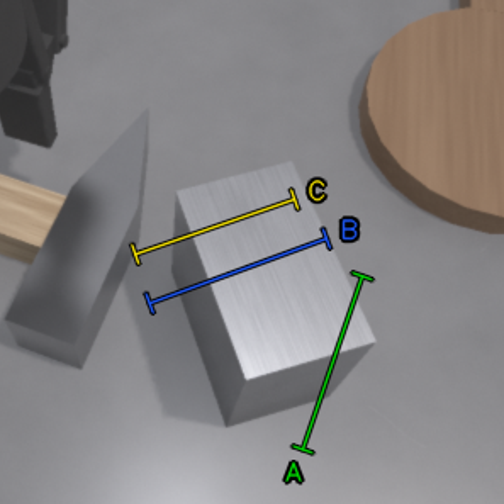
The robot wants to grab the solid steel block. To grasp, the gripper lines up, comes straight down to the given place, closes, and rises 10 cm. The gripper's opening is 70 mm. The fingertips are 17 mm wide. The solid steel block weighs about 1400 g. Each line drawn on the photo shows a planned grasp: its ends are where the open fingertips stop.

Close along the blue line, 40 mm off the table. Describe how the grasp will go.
It's held firmly, and lifts cleanly.
